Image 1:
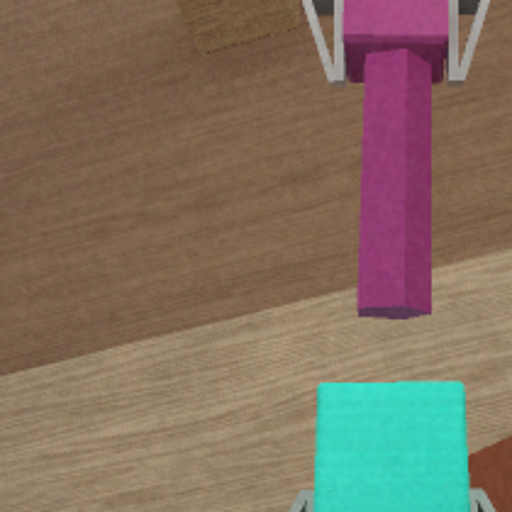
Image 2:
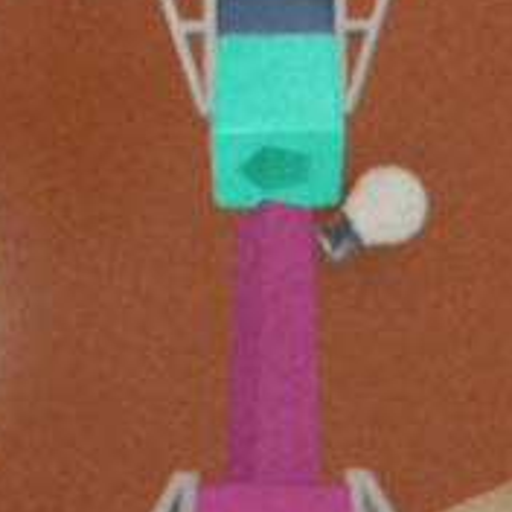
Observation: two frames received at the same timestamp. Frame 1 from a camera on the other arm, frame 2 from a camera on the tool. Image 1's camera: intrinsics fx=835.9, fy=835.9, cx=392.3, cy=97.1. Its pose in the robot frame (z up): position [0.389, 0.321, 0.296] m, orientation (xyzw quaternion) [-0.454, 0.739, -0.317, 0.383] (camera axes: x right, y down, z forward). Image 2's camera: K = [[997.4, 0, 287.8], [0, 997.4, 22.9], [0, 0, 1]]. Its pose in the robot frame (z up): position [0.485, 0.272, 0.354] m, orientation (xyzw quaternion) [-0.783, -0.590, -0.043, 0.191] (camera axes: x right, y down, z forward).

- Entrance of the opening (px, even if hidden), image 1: (391, 392)
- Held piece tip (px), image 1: (391, 313)
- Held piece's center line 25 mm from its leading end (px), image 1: (393, 165)
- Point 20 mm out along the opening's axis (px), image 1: (390, 267)
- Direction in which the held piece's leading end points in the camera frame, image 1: [-0.02, 0.91, -0.41]
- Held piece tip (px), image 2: (277, 221)
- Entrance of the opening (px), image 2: (277, 169)
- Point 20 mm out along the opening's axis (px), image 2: (278, 273)
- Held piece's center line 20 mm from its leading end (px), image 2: (276, 334)
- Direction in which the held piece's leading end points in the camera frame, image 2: [0.00, -0.66, 0.75]
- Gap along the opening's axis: 11.9 mm
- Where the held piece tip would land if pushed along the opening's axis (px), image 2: (276, 161)
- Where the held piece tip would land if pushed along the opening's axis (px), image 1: (391, 390)

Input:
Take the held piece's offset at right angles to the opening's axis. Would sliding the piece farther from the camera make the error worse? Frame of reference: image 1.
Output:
No

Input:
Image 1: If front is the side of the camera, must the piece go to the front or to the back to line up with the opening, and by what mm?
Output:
To the back, 2.1 mm.

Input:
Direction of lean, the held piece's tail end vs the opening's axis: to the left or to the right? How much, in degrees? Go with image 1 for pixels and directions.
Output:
1° right

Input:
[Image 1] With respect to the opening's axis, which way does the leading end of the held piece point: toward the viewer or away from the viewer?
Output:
Away

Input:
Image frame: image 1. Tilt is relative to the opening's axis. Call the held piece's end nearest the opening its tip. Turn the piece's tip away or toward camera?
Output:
toward
